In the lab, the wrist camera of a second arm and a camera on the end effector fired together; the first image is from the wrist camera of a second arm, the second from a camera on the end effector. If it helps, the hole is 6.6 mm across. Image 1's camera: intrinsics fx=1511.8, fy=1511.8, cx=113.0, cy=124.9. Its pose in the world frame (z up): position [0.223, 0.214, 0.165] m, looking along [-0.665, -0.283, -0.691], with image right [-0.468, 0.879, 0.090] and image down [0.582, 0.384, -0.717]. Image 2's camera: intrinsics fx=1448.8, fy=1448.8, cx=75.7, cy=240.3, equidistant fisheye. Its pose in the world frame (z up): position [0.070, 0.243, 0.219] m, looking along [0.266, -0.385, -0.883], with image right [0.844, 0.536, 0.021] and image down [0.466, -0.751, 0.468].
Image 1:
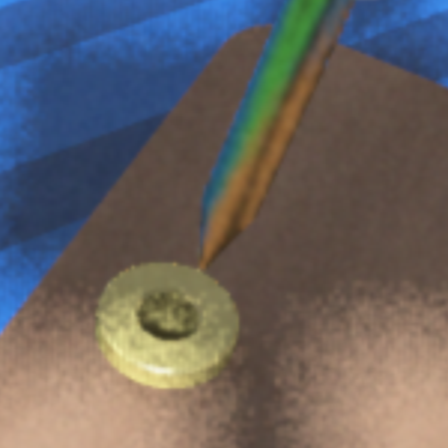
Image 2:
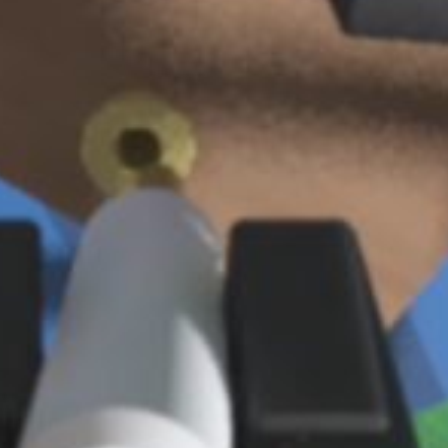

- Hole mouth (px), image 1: (168, 314)
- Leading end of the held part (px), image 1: (202, 266)
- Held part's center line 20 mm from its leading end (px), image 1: (269, 115)
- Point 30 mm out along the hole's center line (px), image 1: (205, 112)
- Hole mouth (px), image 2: (138, 150)
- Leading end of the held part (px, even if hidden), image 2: (161, 170)
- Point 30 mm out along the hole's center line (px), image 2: (153, 255)
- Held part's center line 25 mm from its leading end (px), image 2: (154, 220)
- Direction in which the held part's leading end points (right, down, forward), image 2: [0.08, -0.28, 0.96]
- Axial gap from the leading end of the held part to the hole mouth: 0.011 m
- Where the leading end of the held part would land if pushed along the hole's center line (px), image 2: (155, 137)
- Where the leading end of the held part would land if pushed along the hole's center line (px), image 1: (189, 331)

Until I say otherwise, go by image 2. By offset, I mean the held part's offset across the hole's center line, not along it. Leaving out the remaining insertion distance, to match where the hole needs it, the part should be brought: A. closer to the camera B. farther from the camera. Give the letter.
B

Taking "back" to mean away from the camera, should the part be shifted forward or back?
back

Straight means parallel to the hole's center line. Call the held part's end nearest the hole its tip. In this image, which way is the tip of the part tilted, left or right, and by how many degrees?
Right, 4 degrees

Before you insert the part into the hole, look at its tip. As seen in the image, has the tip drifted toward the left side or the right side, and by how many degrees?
The right side, 4 degrees

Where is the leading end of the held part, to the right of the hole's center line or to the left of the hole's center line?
Right

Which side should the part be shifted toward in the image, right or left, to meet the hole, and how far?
Left, 3 mm

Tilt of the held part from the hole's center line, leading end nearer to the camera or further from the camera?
Further

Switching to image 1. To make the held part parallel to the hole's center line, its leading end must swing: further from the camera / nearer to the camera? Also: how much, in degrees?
9 deg further

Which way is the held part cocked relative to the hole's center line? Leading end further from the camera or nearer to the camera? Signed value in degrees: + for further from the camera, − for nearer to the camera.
-9

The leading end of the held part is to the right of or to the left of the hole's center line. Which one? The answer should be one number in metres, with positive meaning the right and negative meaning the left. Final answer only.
0.003
